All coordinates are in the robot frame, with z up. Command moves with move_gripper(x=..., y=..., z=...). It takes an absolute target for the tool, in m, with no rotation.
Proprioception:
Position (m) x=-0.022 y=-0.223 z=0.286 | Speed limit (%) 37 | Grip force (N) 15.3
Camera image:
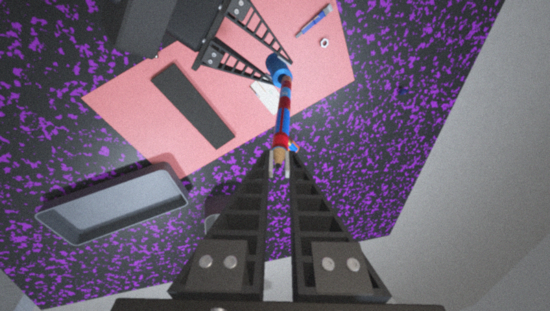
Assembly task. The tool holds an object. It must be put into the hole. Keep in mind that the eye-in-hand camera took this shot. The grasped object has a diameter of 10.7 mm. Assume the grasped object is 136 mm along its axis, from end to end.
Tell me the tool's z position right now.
0.286

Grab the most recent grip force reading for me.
15.3 N

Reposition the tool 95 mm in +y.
move_gripper(x=-0.022, y=-0.128, z=0.286)
